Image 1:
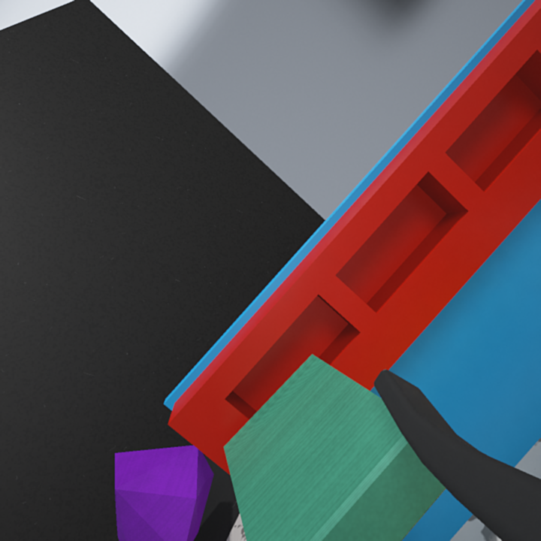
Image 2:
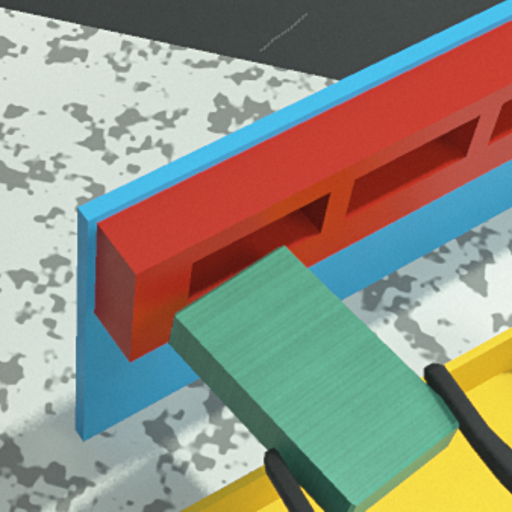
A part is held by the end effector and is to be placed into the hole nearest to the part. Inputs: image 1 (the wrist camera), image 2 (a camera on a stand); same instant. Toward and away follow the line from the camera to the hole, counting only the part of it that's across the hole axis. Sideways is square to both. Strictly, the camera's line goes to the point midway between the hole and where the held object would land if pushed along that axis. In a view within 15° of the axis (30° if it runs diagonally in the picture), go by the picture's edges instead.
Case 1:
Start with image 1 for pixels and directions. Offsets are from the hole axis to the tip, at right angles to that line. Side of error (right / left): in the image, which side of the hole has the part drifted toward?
Left
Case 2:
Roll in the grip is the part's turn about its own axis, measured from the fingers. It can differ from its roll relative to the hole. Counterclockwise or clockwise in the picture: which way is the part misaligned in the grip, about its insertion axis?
clockwise
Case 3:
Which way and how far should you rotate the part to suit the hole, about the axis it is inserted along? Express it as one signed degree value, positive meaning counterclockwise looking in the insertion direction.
+4°
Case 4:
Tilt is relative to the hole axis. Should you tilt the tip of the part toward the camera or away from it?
toward
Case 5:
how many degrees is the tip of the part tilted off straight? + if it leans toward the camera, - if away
-2°
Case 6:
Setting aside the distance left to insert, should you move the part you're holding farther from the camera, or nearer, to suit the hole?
Nearer
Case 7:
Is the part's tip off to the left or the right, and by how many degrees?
The left, 7°
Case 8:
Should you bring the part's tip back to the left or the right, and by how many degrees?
The right, 7°
